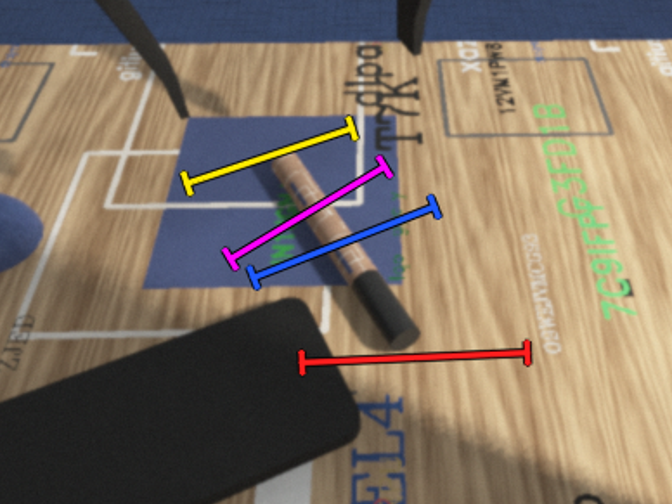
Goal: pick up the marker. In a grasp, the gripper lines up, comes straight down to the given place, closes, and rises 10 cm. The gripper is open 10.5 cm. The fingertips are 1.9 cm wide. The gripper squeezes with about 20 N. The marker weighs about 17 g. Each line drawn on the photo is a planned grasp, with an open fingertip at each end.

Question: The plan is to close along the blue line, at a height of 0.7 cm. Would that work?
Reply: Yes
